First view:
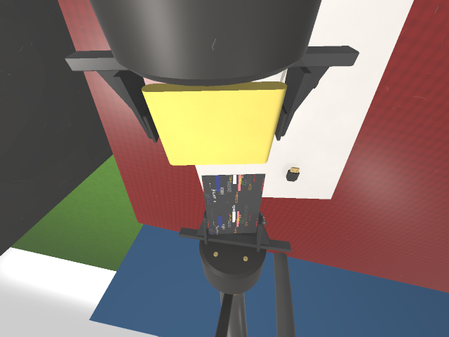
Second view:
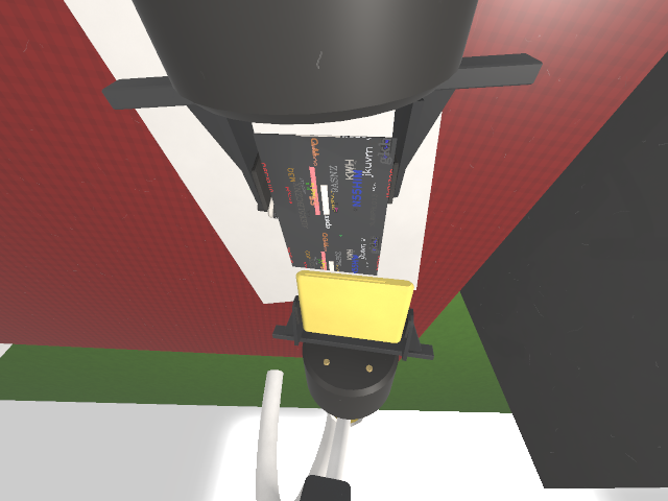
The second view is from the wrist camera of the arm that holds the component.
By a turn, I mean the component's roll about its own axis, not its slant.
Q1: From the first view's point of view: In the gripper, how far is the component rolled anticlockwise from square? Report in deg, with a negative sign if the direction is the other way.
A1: 10
